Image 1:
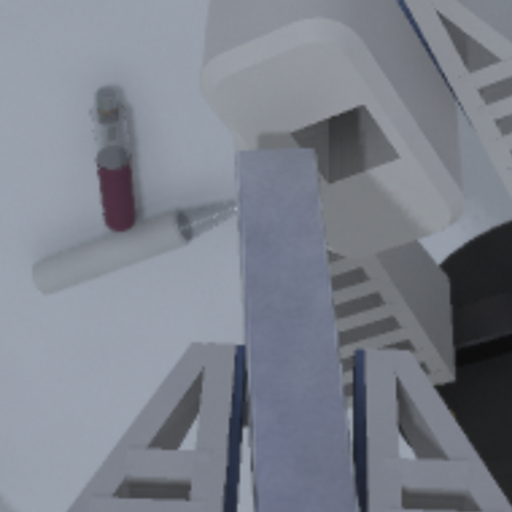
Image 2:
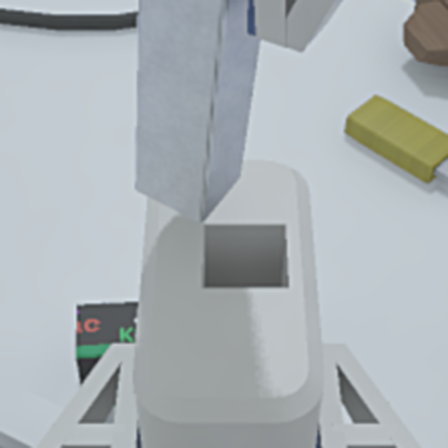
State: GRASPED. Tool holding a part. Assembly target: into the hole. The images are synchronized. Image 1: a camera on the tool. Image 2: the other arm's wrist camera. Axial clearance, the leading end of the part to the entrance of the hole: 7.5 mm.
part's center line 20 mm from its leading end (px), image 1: [285, 300]
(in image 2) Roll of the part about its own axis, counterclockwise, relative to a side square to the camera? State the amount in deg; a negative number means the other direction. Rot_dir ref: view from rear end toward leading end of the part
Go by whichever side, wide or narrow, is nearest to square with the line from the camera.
-28.0
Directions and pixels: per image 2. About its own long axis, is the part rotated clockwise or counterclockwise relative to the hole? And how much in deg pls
29.9° clockwise
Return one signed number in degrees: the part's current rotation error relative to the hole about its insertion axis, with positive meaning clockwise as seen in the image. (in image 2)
29.9
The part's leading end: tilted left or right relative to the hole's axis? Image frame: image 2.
left
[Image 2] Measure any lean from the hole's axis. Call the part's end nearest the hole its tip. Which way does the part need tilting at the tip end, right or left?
Right
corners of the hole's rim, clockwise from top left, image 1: [289, 133], [364, 104], [400, 158], [328, 184]
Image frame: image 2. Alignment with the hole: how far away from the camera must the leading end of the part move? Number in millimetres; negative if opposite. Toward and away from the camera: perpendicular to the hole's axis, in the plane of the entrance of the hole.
-5.7
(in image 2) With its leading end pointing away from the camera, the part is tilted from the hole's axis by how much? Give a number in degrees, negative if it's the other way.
+2.5
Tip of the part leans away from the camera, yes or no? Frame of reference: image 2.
Yes
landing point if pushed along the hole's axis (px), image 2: [190, 223]
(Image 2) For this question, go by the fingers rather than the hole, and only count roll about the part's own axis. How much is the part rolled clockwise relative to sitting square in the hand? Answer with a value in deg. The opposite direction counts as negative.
0.0
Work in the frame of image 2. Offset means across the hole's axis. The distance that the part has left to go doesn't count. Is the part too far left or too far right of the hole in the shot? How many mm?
Left, 7.0 mm
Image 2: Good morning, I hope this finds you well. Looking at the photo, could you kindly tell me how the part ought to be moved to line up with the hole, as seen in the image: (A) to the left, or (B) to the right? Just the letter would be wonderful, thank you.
B
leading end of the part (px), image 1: [275, 177]
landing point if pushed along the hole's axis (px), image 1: [277, 136]
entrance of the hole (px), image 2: [245, 255]
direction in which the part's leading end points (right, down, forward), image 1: [-0.05, -0.72, 0.69]
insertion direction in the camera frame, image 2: [0.00, 0.66, 0.75]
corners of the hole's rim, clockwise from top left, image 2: [203, 224], [285, 224], [289, 288], [201, 288]
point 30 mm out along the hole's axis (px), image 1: [345, 328]
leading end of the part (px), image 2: [188, 181]
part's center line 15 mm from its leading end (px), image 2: [196, 90]
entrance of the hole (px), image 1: [345, 145]
